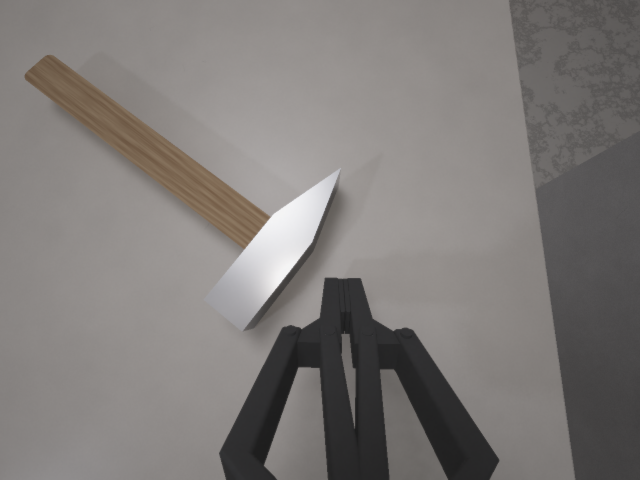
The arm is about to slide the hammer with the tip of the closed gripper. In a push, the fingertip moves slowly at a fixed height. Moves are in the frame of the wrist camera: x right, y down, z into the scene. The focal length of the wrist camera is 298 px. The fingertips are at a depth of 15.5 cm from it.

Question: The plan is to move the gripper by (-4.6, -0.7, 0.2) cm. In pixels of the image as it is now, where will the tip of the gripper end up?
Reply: (254, 274)

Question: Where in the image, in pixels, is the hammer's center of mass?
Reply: (261, 243)

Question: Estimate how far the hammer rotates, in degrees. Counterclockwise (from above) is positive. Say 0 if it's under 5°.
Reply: -21

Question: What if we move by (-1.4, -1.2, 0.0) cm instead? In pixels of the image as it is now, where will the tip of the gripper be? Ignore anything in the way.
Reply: (316, 265)

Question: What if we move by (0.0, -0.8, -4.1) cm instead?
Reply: (350, 284)
